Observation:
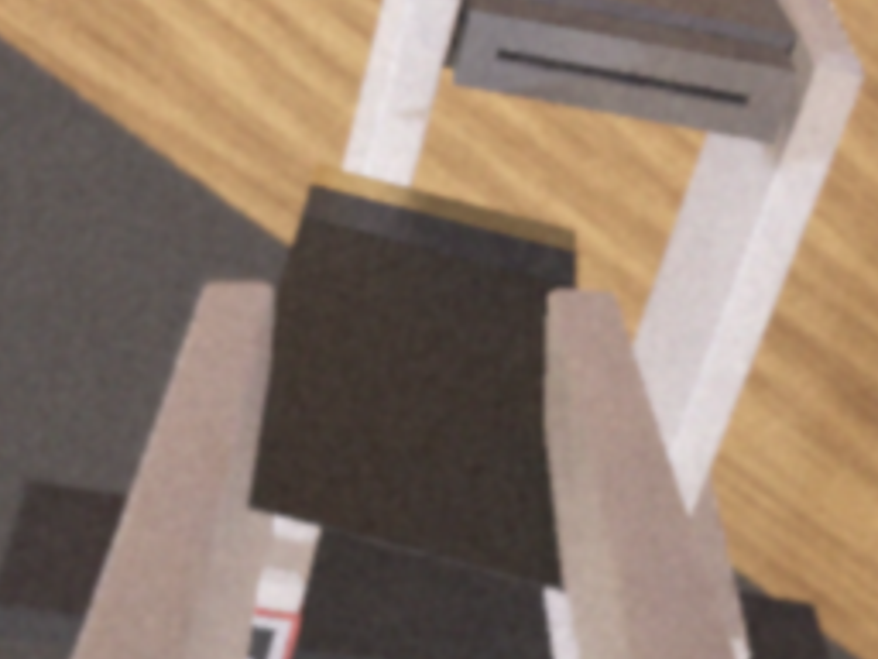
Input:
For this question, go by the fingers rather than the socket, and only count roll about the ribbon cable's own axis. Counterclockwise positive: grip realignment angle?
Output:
+12°
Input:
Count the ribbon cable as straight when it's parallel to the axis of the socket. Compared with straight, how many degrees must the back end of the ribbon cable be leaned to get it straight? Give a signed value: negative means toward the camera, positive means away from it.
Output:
+5°
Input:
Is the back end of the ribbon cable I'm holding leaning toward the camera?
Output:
Yes.
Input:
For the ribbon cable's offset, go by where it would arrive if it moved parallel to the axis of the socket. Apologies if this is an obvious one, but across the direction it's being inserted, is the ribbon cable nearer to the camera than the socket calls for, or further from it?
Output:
further
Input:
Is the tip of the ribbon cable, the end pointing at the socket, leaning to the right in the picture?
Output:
Yes
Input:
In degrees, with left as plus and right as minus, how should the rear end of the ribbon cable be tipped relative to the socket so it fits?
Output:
-5°
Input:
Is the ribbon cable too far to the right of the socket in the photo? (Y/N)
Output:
N
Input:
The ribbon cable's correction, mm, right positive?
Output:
21 mm
